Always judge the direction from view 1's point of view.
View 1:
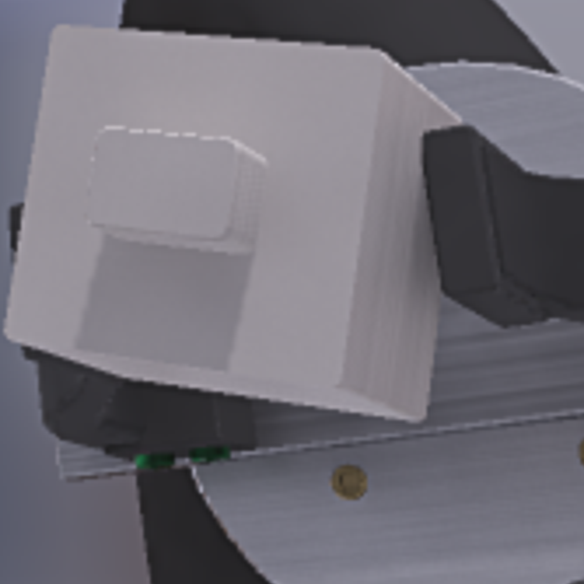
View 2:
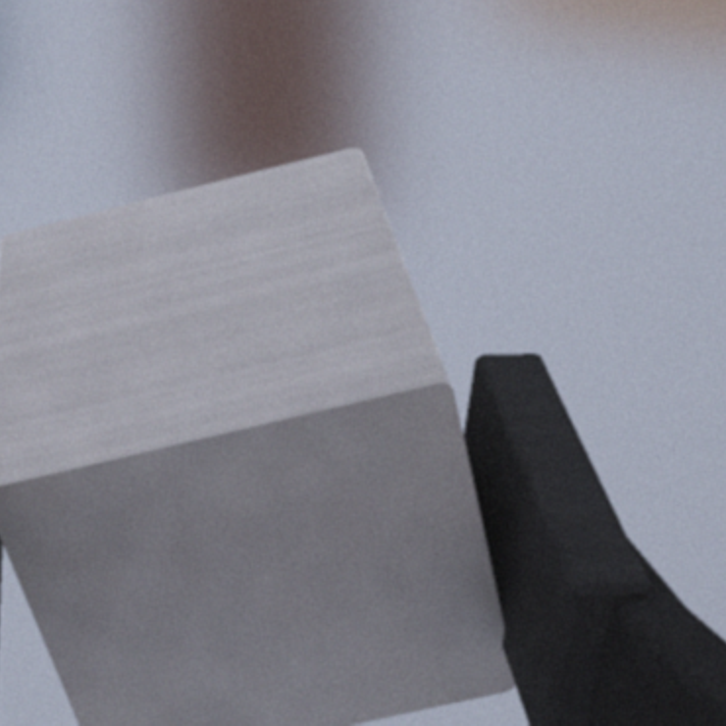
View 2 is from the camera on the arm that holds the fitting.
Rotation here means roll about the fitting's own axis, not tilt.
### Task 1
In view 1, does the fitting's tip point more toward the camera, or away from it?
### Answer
Toward
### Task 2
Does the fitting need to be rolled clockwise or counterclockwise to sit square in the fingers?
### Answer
Counterclockwise
